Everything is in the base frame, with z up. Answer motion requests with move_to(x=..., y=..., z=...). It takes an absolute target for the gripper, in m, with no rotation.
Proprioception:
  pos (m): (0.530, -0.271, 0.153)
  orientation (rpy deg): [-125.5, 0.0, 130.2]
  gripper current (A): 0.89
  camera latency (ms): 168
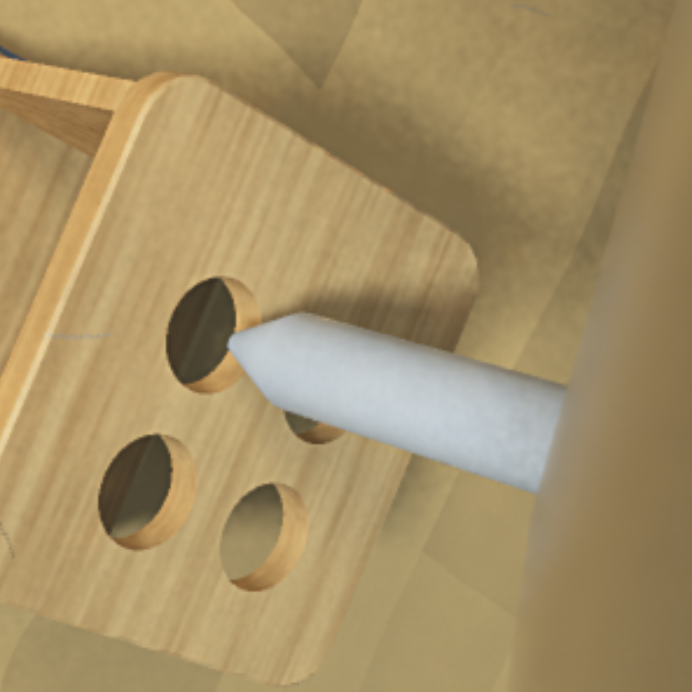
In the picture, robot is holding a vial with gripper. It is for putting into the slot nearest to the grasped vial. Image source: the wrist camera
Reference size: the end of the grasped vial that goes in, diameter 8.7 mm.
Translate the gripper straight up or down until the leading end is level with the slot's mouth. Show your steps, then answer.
Now at (0.530, -0.271, 0.153)
Move by (0.000, 0.000, -0.002)
x: 0.530 + 0.000 = 0.530
y: -0.271 + 0.000 = -0.271
z: 0.153 - 0.002 = 0.151
Answer: move_to(x=0.530, y=-0.271, z=0.151)
